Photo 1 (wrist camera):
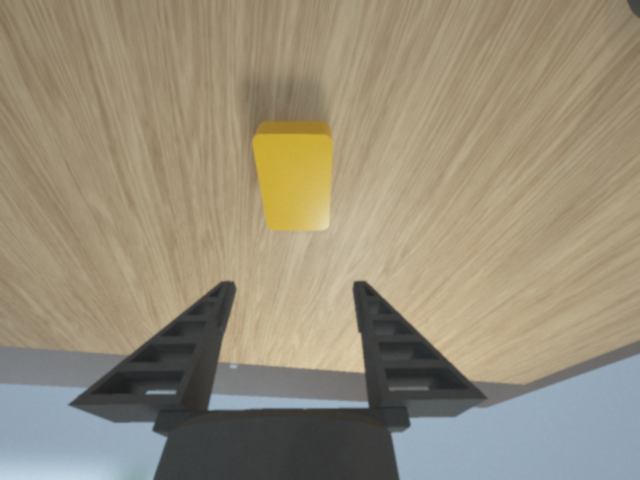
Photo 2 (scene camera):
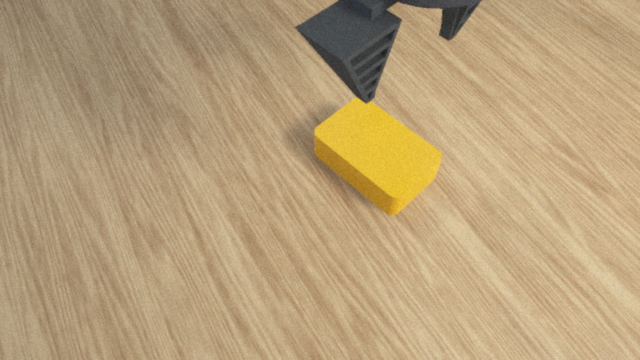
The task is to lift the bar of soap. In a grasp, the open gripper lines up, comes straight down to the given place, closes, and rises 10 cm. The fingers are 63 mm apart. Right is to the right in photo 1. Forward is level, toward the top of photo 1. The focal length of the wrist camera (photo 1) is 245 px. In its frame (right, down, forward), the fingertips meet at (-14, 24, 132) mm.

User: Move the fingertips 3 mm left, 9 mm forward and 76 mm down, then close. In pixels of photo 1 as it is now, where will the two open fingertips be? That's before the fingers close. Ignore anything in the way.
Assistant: (252, 193) and (337, 193)

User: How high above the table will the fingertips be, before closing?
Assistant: 26 mm

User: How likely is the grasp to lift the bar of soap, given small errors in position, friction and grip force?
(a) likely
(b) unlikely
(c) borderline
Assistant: b

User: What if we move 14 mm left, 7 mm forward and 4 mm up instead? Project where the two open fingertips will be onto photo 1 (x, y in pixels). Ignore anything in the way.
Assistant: (202, 284) and (327, 284)

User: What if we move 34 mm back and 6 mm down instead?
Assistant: (250, 307) and (346, 307)

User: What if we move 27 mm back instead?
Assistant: (246, 311) and (348, 310)

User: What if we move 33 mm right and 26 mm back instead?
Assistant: (300, 309) and (402, 308)

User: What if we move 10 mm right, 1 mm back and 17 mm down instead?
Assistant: (259, 262) and (365, 262)

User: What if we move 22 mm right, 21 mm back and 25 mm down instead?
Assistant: (284, 271) and (377, 271)

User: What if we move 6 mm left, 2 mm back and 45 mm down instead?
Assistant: (242, 232) and (335, 232)

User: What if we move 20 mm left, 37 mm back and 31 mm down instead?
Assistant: (229, 280) and (316, 280)
